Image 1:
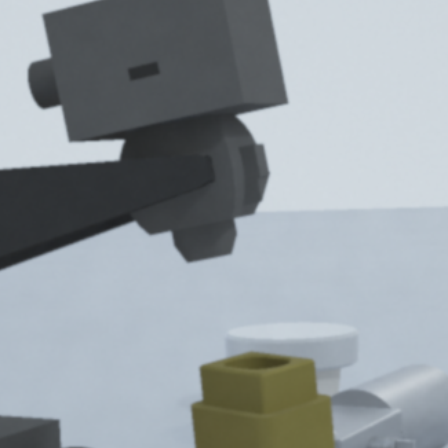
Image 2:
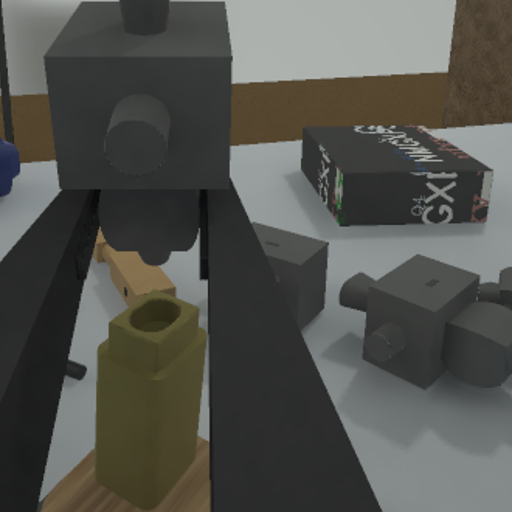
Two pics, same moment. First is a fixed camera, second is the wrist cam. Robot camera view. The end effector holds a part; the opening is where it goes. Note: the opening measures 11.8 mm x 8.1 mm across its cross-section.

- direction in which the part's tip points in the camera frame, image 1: [0.20, 0.97, 0.10]
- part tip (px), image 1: [209, 258]
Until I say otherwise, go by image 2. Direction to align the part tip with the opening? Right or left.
right
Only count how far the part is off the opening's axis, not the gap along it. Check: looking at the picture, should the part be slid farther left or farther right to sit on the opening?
Farther right
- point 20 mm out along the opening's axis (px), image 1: [244, 237]
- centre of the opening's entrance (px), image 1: [256, 362]
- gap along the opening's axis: 16.9 mm
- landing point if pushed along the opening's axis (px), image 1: [220, 362]
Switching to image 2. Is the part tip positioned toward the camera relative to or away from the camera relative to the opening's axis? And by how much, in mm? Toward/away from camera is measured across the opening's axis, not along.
toward, 6.1 mm
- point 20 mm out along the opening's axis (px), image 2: [161, 222]
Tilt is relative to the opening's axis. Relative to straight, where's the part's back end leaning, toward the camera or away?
It's leaning toward the camera.
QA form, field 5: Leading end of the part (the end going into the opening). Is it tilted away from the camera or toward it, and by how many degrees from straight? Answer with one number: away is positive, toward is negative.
7.3°
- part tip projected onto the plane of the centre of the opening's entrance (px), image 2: [151, 333]
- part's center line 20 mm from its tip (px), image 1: [183, 133]
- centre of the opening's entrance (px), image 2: [155, 314]
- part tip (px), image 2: [155, 253]
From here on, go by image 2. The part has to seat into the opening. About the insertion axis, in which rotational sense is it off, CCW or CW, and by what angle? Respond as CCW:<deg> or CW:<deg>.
CCW:31.4
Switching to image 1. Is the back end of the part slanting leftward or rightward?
It slants leftward.
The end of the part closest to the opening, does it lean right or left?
It leans right.
